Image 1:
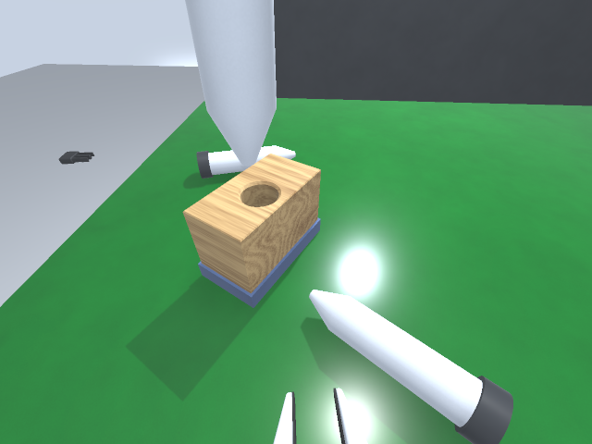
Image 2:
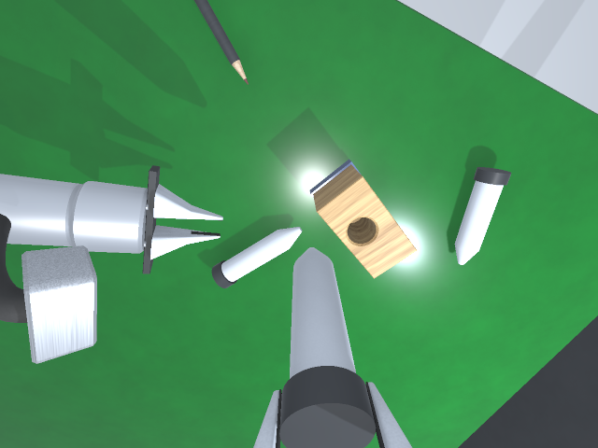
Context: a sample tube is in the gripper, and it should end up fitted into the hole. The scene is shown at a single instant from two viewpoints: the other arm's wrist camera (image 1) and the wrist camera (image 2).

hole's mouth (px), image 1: (259, 193)
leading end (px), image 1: (248, 162)
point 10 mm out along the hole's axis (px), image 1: (258, 182)
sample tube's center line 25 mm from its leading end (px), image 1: (242, 107)
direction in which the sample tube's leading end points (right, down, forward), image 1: [-0.02, 0.74, 0.67]
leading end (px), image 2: (311, 251)
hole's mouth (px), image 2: (362, 231)
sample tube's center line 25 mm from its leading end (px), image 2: (313, 269)
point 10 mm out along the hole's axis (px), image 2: (364, 236)
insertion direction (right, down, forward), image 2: [-0.03, -0.39, 0.92]
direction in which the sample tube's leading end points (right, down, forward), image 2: [-0.02, -0.41, 0.91]
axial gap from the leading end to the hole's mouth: 57.8 mm
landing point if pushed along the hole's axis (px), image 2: (308, 222)
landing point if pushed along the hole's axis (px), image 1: (259, 245)

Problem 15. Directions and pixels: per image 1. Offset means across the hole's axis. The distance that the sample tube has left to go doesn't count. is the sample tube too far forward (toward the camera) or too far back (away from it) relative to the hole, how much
too far forward, 54.7 mm
